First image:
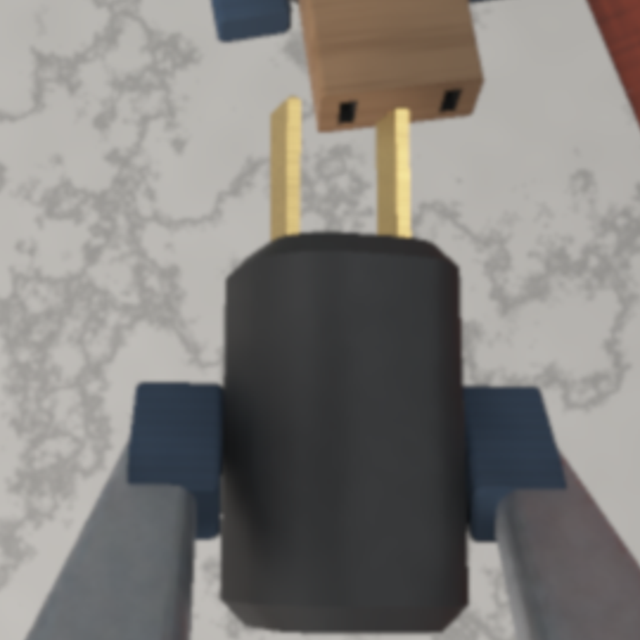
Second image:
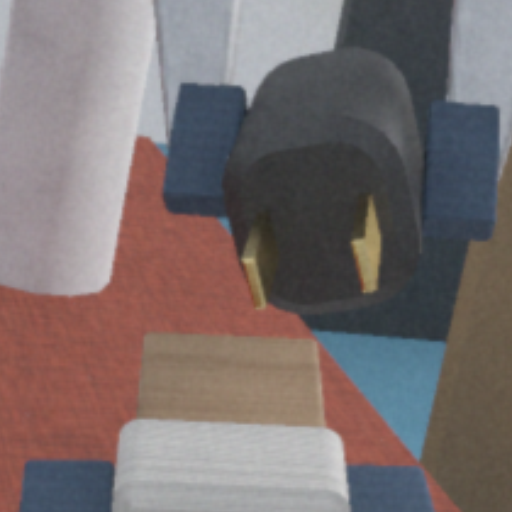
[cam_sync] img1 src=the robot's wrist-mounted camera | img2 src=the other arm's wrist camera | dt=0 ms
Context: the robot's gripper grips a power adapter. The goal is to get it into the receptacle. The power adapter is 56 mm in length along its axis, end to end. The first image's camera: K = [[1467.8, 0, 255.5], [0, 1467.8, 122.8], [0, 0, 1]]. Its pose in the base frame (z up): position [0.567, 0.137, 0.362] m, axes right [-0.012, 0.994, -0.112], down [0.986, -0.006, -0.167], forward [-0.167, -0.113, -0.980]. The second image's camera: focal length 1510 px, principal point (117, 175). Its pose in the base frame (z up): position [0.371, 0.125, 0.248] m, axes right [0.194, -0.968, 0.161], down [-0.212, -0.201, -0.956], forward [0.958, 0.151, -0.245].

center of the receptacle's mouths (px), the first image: (398, 106)
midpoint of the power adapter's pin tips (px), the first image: (339, 108)
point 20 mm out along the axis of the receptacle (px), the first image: (426, 263)
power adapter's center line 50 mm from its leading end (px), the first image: (341, 571)
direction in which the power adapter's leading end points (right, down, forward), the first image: [0.01, -0.96, 0.28]
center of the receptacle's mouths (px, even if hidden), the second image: (228, 379)
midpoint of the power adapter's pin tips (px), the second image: (308, 276)
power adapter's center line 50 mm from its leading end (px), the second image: (335, 142)
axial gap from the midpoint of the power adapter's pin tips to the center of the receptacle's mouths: 4.1 mm
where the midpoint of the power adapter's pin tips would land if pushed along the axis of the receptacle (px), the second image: (310, 294)
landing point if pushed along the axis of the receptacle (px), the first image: (333, 75)
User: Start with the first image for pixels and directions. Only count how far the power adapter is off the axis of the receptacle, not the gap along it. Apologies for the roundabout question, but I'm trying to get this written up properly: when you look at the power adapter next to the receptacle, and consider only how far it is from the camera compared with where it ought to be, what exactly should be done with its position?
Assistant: Move it farther from the camera
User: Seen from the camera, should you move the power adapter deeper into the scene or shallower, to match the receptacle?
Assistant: Deeper
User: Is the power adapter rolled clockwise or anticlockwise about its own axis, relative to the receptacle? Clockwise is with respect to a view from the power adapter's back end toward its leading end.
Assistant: clockwise
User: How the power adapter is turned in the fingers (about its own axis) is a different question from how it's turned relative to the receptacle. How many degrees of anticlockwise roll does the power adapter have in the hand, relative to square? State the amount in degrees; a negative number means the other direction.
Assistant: -16
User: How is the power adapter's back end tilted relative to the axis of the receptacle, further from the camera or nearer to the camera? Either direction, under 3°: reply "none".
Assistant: further
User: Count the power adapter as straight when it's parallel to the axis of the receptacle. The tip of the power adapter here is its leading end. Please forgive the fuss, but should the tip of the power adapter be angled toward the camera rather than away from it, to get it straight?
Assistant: No
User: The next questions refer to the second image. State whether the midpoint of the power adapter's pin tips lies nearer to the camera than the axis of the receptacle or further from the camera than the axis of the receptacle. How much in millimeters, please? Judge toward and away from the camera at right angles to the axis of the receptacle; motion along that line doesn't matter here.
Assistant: nearer, 10.8 mm
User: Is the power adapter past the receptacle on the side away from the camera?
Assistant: No
